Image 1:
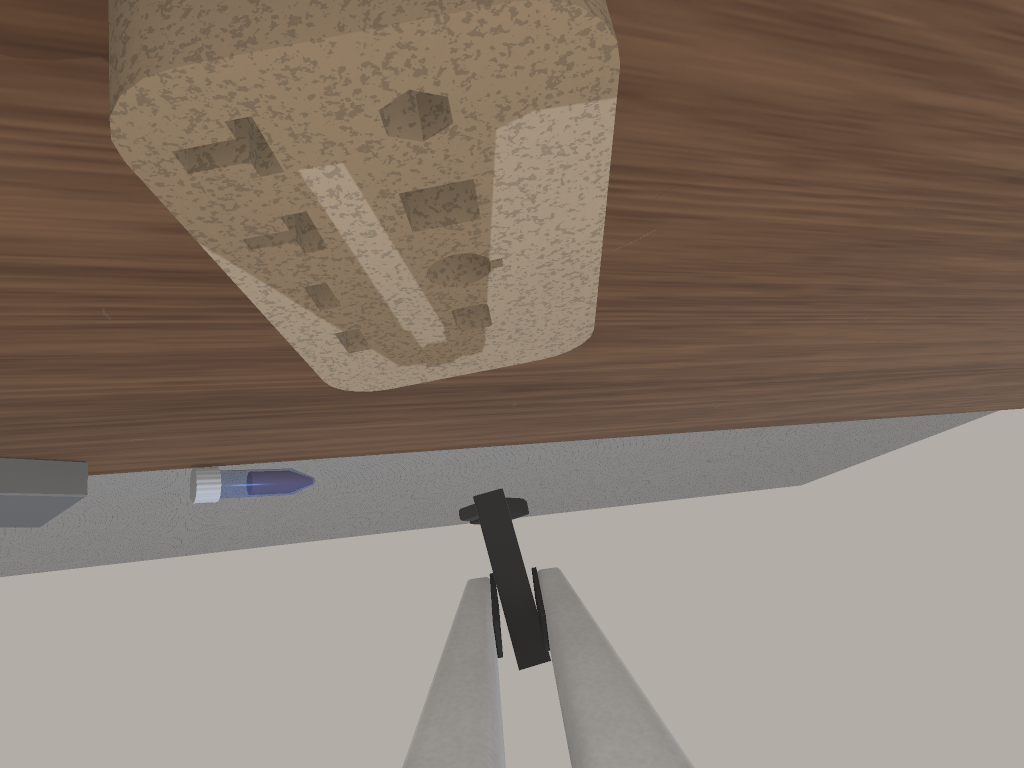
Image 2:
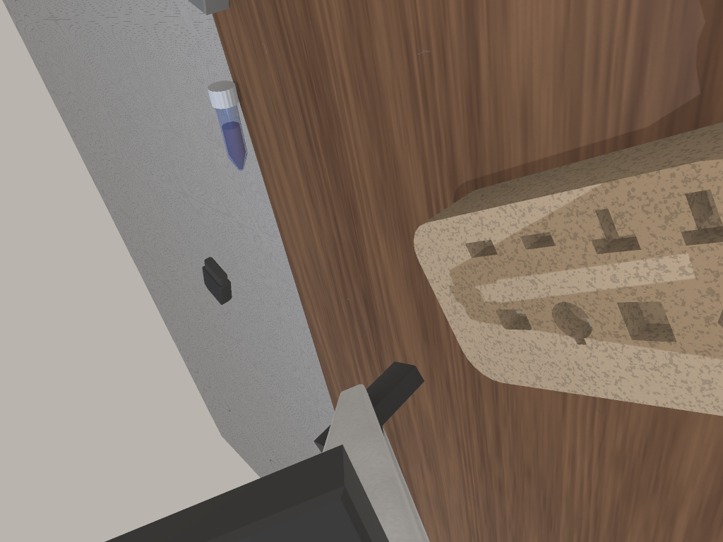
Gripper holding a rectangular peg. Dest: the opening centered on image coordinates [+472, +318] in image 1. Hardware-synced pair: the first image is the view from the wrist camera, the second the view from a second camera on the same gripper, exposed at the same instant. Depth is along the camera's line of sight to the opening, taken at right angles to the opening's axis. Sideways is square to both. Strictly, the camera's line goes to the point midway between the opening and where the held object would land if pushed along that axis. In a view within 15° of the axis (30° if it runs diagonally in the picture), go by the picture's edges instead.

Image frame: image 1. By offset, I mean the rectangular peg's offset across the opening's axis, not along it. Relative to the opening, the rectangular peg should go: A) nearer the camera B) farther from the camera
A
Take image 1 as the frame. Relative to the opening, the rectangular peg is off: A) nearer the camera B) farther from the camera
B
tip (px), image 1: (488, 497)
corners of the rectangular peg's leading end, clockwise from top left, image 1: (472, 496), (502, 487), (504, 498), (475, 506)
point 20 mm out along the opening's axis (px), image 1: (489, 413)
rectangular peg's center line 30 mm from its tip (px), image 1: (531, 652)
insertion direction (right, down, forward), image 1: [-0.18, -0.93, 0.33]
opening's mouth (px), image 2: (513, 319)
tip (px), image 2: (408, 371)
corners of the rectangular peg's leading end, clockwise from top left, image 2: (393, 361), (415, 365), (425, 382), (403, 376)
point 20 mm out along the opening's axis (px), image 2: (471, 357)
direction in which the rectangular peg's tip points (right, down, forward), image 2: [0.68, -0.57, 0.46]
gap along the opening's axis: 33.5 mm
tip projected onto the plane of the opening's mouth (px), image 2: (481, 309)
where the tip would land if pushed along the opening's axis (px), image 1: (461, 342)
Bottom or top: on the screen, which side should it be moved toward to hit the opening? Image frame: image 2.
bottom
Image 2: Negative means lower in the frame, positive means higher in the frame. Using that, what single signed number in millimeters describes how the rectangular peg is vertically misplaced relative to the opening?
+8.4 mm
